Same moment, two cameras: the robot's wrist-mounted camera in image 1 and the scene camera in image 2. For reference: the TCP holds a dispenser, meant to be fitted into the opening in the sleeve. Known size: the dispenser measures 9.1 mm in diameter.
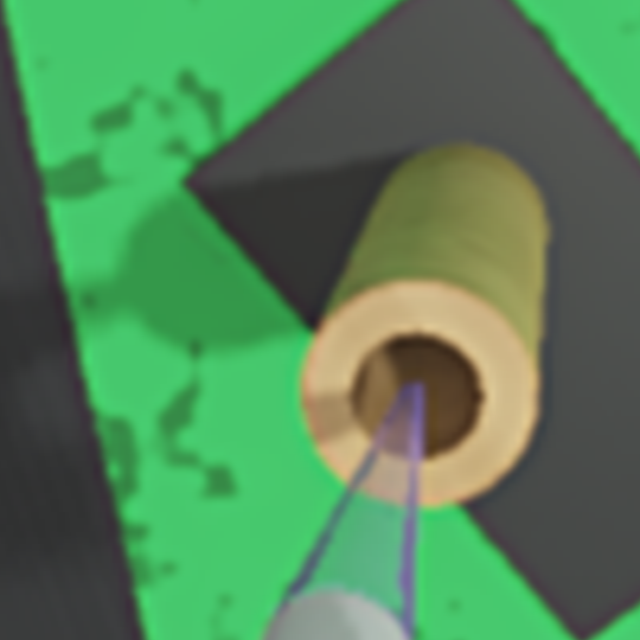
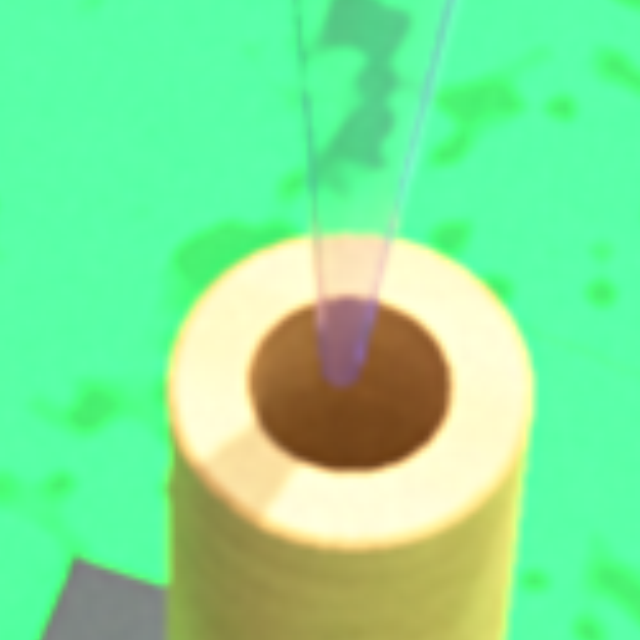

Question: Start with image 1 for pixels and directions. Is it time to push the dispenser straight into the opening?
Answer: No. Swing the dispenser's rear end 4 degrees toward the camera, pivoting on its tip. Then slide it straight in.
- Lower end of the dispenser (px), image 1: (412, 394)
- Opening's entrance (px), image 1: (417, 396)
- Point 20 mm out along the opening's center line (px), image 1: (398, 473)
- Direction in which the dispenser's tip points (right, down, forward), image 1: [0.03, -0.48, 0.87]
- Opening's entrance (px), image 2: (350, 384)
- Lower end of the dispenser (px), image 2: (340, 369)
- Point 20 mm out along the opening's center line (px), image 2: (362, 175)
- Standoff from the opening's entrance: 1.1 mm
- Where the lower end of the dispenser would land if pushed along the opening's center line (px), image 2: (339, 380)
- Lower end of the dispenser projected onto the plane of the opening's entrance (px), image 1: (413, 390)
